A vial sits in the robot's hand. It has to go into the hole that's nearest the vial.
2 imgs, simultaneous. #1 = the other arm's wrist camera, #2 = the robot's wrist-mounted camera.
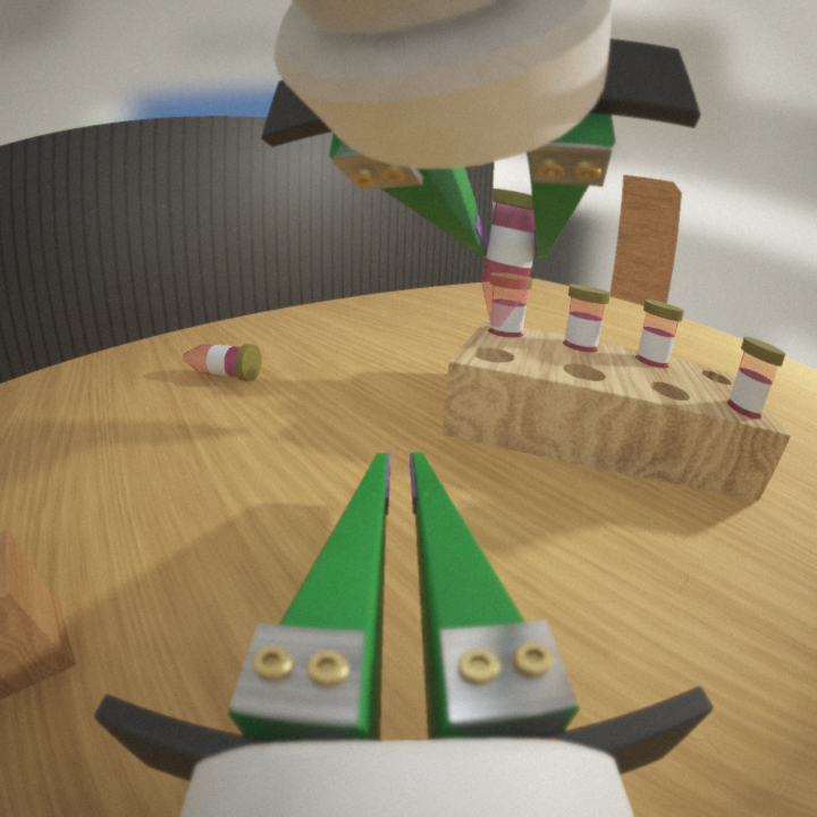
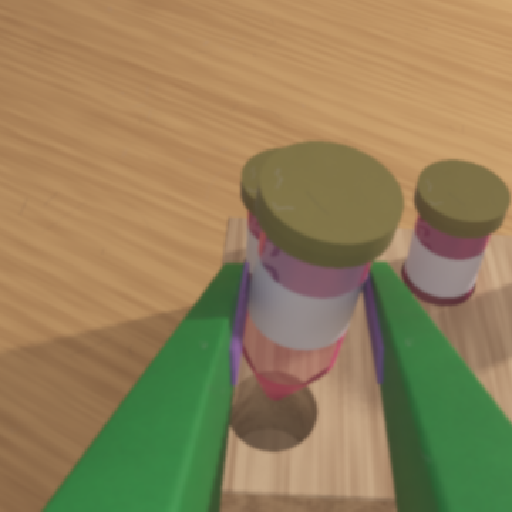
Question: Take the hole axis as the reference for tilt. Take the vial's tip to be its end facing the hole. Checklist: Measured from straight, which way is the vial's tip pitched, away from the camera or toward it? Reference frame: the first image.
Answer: The tip is pitched 2° away from the camera.

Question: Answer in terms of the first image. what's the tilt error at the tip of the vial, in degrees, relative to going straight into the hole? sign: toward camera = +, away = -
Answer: -2°

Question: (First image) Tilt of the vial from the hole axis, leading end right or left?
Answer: Left

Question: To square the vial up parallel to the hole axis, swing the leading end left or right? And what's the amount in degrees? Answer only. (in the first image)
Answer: Right, 6°

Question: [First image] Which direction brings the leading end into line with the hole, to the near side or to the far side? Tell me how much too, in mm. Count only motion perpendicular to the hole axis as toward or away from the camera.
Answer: Far side, 5.7 mm

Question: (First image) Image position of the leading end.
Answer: x=495, y=325

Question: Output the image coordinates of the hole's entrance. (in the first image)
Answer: x=493, y=354

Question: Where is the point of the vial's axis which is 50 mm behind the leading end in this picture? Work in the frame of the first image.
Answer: x=514, y=230

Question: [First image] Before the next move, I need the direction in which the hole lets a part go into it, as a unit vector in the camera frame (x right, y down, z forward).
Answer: [-0.03, 0.89, 0.45]

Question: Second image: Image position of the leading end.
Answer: x=275, y=389

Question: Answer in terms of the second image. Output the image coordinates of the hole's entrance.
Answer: x=272, y=409

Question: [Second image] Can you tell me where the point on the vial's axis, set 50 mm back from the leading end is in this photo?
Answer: x=313, y=255

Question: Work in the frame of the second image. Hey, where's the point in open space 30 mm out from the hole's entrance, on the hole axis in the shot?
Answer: x=278, y=340

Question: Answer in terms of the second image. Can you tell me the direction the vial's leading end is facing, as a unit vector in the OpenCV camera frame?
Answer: [-0.19, 0.74, 0.65]

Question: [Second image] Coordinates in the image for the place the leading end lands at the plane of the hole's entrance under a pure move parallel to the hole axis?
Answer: x=272, y=429

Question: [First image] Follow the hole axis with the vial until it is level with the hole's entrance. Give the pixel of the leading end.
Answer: x=491, y=357

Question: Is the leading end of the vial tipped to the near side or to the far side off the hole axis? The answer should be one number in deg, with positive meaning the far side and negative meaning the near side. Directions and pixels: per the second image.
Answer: +1
